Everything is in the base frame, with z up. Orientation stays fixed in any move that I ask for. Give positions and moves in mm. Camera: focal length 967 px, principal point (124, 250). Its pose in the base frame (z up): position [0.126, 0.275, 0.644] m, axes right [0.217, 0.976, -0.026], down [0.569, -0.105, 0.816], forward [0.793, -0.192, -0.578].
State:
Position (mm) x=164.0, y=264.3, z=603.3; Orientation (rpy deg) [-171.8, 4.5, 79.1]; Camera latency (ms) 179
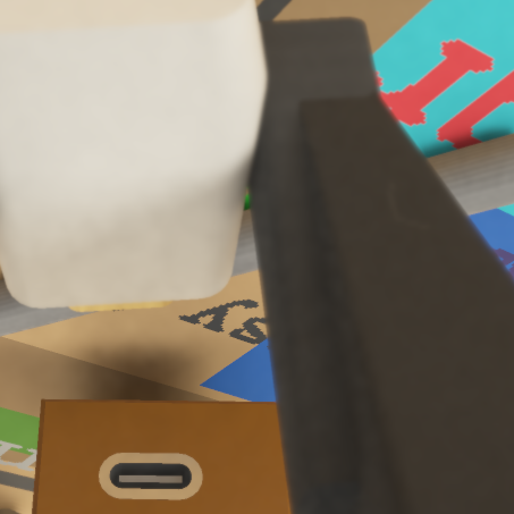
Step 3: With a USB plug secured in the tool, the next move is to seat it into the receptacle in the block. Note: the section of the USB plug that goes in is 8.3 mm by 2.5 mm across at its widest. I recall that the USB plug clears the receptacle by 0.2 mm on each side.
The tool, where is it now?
x=164.0, y=264.3, z=603.3
